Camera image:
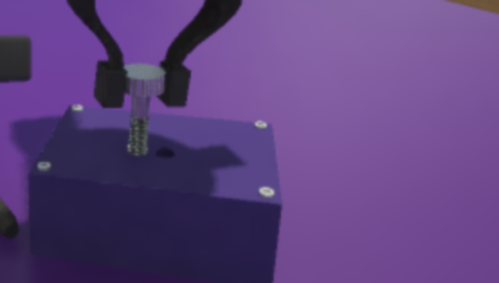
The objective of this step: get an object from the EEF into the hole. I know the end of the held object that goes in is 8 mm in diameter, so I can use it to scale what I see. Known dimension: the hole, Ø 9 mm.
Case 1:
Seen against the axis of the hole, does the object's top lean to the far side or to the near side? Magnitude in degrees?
0°
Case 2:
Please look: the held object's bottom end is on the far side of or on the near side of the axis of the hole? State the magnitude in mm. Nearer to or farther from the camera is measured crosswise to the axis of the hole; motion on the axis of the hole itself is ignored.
3.8 mm to the near side
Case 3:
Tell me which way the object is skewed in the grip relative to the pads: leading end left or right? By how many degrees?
4° right
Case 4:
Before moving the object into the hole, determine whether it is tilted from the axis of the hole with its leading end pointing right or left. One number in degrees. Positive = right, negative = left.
-1
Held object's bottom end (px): [137, 151]
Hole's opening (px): [164, 152]
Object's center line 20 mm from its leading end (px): [140, 110]
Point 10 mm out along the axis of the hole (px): [165, 131]
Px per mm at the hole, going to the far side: 1.0
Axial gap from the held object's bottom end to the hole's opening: 1.4 mm
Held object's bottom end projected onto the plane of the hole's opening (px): [137, 154]
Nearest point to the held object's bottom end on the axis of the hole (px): [164, 149]
